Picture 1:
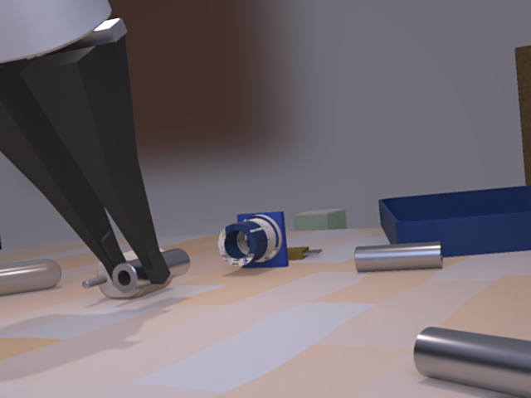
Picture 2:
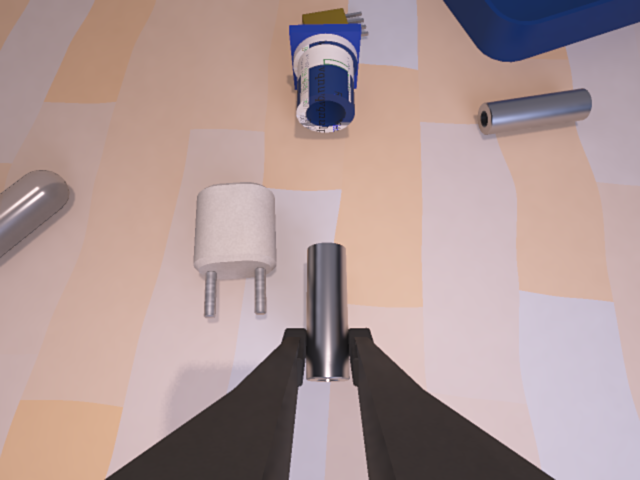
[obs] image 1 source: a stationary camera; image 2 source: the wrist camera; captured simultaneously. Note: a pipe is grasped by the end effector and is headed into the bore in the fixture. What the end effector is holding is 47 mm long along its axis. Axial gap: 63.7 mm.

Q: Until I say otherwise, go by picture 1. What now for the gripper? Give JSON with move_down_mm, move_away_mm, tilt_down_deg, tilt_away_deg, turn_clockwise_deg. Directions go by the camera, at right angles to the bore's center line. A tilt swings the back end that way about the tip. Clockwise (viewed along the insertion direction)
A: {"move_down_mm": 0.0, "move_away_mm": 0.0, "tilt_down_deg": 0, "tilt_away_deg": 0, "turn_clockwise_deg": 0}
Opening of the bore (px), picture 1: (236, 244)
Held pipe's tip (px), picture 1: (178, 261)
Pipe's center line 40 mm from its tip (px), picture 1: (132, 275)
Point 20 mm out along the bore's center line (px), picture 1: (220, 249)
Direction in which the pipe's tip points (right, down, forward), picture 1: [0.45, -0.09, 0.89]
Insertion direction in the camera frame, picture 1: [0.45, -0.09, 0.89]
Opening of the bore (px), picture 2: (325, 114)
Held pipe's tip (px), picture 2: (326, 249)
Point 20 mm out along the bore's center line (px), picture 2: (325, 152)
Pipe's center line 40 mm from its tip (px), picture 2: (327, 359)
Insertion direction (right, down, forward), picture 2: [0.00, -0.91, 0.41]
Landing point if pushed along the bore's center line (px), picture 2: (325, 114)
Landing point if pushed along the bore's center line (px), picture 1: (236, 244)

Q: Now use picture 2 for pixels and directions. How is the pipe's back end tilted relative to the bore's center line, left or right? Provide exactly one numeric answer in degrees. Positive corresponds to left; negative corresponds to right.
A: 0
